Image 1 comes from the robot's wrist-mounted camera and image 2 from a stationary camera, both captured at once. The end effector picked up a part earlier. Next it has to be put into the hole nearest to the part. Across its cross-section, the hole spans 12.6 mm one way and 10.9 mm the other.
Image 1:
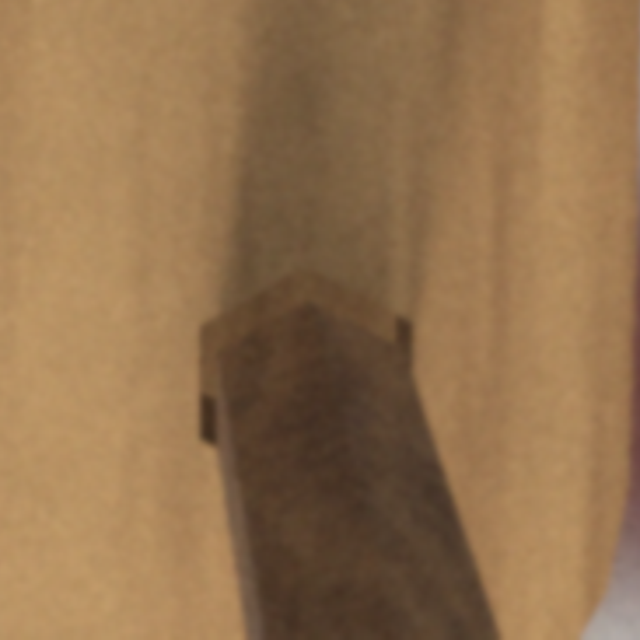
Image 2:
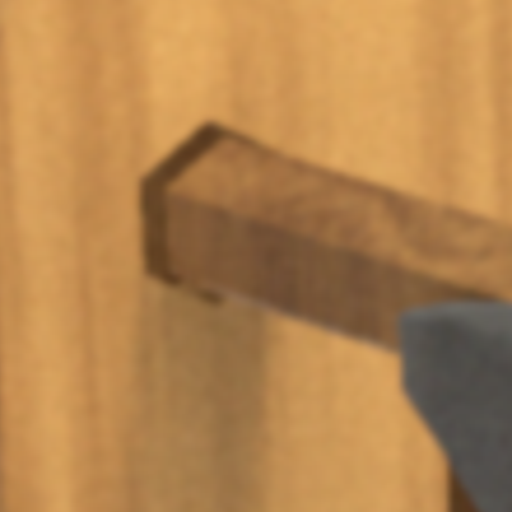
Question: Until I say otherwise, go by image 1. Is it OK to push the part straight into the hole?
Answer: Yes. It's lined up and straight, so push it straight in.
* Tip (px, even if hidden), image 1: (308, 394)
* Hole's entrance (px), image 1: (305, 381)
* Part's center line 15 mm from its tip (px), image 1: (346, 554)
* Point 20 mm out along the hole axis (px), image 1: (358, 599)
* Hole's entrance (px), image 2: (212, 213)
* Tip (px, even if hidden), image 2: (224, 216)
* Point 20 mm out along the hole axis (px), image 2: (381, 267)
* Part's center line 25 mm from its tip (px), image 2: (438, 286)
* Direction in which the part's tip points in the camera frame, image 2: [-0.51, -0.22, 0.83]
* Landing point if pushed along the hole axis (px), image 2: (213, 213)
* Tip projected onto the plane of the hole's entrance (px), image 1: (305, 381)
